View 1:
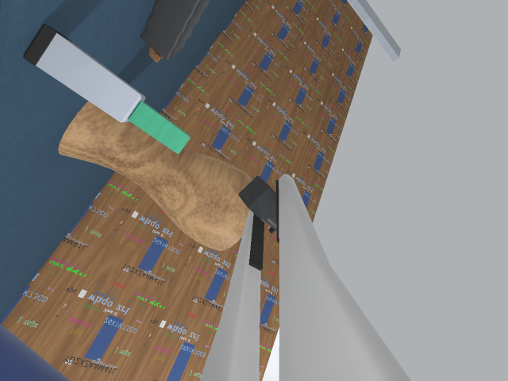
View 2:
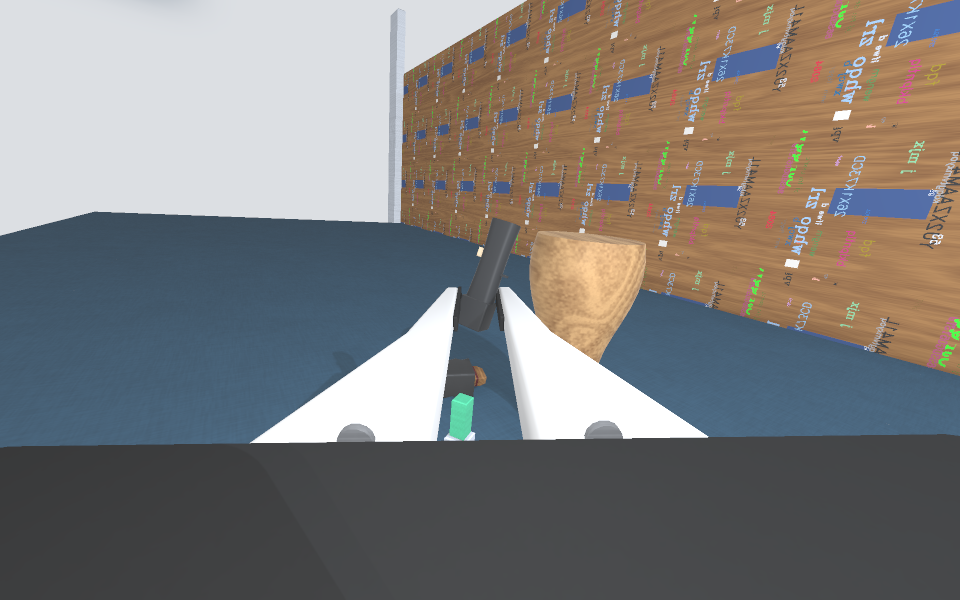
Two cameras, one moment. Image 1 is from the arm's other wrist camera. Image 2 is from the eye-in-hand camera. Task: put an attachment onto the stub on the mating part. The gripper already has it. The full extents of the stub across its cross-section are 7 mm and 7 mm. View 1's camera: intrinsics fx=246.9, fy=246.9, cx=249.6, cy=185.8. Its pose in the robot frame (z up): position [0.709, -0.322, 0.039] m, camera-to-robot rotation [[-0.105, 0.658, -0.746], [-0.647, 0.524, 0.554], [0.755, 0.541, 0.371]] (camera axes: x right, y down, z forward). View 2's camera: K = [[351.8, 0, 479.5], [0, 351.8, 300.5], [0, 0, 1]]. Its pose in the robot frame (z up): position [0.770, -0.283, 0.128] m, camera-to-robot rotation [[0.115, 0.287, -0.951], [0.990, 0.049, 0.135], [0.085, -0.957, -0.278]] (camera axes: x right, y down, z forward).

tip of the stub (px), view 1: [184, 144]
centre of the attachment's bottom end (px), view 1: [252, 190]
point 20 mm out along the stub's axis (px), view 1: [230, 176]
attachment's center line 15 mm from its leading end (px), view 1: [272, 210]
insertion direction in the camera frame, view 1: [-0.75, -0.54, -0.37]
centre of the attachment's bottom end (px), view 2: [471, 325]
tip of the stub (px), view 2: [463, 398]
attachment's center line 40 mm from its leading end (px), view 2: [503, 231]
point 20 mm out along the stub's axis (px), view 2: [466, 355]
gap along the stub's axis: 32.1 mm
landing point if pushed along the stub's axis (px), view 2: [465, 394]
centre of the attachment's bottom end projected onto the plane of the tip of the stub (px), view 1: [185, 142]
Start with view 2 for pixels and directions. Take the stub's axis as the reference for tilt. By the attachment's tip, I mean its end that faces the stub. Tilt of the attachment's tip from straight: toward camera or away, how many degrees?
Toward, 7°
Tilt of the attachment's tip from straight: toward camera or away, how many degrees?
Toward, 7°
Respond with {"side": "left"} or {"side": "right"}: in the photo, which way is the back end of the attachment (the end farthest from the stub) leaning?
{"side": "right"}
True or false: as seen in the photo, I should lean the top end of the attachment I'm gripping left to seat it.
True
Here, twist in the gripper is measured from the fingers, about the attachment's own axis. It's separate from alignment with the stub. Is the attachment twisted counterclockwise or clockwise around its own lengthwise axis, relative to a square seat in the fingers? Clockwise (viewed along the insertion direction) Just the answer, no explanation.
clockwise
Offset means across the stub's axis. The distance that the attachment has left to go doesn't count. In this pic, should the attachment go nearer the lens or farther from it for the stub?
Nearer
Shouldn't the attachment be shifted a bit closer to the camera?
Yes
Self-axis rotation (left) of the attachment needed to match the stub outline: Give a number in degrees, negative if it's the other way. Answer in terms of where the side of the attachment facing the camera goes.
+1
